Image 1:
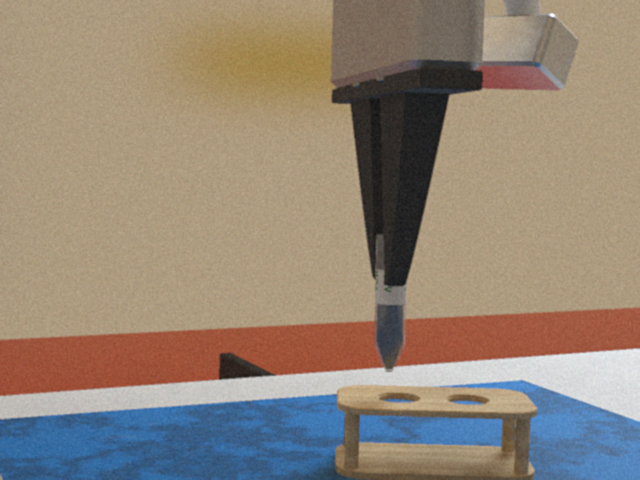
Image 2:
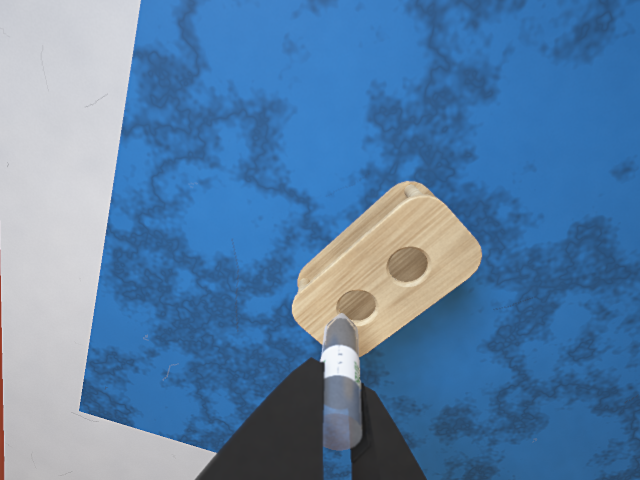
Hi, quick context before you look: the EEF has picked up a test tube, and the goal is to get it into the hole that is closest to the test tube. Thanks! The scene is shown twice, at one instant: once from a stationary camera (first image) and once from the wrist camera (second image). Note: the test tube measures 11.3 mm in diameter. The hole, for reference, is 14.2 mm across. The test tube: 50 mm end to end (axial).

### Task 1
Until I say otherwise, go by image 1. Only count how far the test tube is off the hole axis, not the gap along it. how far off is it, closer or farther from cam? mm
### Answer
farther, 5 mm
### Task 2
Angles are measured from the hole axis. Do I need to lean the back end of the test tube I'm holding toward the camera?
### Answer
Yes.
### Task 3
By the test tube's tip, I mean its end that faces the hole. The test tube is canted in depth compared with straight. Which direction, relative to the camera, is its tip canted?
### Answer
Toward the camera
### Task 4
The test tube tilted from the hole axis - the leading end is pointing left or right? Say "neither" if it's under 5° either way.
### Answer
neither
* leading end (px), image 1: [389, 371]
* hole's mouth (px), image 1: [398, 397]
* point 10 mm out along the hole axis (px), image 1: [399, 370]
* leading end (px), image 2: [341, 316]
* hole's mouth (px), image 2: [357, 308]
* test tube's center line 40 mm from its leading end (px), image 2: [338, 399]
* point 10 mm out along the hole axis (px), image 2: [358, 323]
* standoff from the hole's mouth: 8 mm
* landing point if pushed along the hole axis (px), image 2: [341, 304]
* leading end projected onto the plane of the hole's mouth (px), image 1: [388, 393]
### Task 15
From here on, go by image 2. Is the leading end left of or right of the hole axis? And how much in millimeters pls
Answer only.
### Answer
left, 6 mm
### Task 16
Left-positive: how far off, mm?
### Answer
6 mm
